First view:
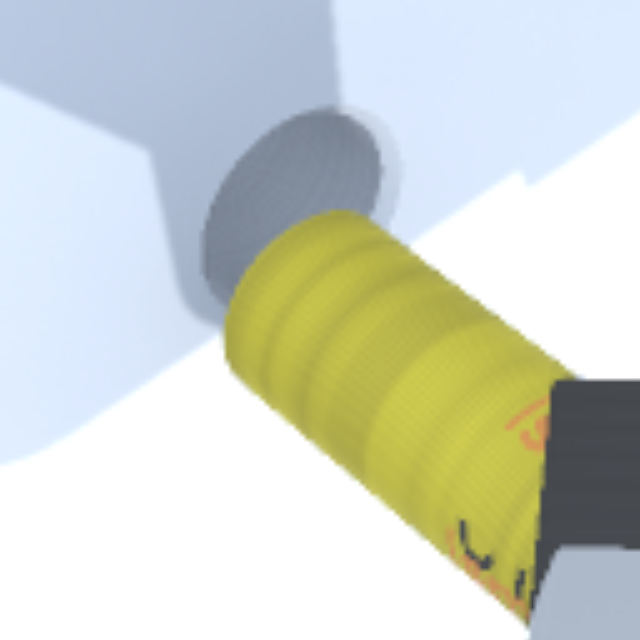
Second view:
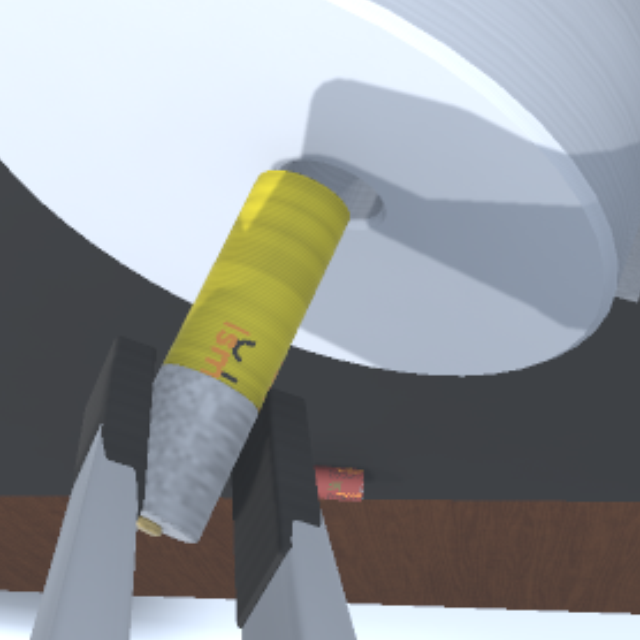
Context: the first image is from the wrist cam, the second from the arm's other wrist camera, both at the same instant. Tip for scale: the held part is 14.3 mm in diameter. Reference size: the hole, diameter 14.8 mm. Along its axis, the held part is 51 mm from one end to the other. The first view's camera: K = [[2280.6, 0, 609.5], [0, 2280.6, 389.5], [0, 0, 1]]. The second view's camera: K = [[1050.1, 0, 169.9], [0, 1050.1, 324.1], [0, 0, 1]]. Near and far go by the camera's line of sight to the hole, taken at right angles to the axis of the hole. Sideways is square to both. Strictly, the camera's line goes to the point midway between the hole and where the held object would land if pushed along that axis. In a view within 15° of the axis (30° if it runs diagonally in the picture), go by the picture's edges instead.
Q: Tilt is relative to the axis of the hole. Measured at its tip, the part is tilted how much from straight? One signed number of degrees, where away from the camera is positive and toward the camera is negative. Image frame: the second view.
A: -2°
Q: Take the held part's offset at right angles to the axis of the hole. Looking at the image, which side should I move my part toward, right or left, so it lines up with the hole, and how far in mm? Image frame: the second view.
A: Right, 3 mm
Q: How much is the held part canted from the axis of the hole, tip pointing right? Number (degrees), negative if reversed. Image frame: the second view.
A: +1
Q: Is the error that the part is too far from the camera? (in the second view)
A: No
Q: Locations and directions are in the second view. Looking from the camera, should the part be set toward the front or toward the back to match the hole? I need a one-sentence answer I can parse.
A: It should be set toward the back.
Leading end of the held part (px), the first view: (304, 299)
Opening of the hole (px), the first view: (304, 214)
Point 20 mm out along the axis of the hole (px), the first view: (486, 365)
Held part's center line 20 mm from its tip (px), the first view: (496, 453)
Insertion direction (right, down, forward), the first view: [-0.66, -0.53, 0.54]
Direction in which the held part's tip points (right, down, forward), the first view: [-0.69, -0.51, 0.52]
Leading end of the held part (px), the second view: (303, 197)
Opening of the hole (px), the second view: (331, 196)
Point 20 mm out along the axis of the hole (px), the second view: (276, 313)
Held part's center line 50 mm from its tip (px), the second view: (146, 519)
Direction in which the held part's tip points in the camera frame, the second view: [0.44, -0.86, 0.27]
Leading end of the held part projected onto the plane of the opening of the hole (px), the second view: (314, 176)
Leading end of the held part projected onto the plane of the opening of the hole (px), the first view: (272, 272)
